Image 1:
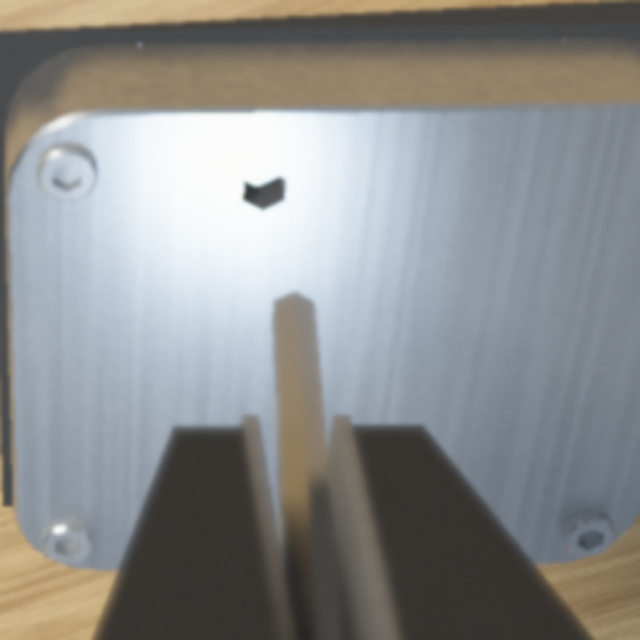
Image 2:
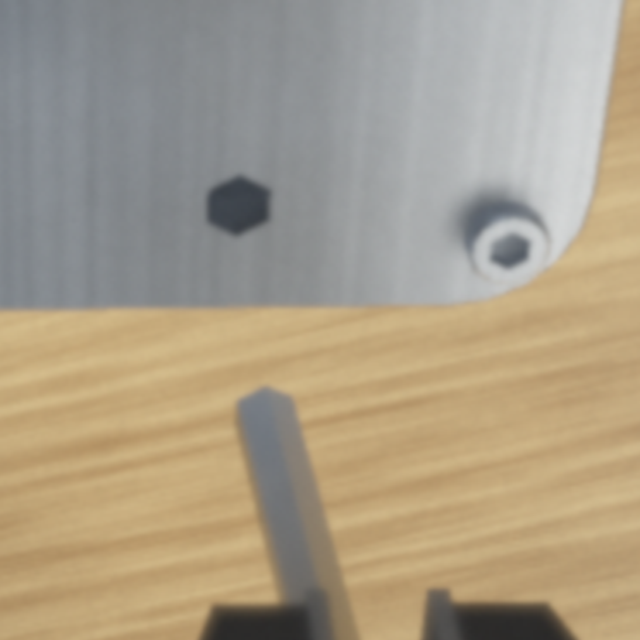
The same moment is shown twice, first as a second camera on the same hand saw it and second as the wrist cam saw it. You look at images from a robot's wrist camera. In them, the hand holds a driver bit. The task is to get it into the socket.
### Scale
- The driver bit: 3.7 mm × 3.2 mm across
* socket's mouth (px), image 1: (264, 190)
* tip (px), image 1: (293, 309)
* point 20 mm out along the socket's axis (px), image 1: (291, 329)
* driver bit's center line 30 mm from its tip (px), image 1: (307, 549)
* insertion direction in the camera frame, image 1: [-0.01, -0.62, 0.79]
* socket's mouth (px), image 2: (238, 206)
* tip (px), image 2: (262, 407)
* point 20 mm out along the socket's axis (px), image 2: (264, 385)
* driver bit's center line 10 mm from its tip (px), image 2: (294, 528)
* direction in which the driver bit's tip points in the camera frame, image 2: [-0.11, -0.69, 0.72]
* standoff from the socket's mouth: 19.7 mm
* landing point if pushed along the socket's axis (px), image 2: (237, 229)
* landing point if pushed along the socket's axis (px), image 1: (266, 173)

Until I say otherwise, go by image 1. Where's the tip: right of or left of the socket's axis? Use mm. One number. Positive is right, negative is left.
0.4

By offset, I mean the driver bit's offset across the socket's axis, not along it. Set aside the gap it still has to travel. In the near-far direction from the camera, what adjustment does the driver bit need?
Move it farther from the camera.

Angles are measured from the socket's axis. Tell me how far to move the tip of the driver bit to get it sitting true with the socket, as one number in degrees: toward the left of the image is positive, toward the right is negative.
4°

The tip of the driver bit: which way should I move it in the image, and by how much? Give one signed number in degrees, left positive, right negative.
4°

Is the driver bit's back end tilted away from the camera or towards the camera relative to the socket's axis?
towards

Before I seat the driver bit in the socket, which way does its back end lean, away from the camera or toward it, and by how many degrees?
Toward the camera, by 7 degrees.
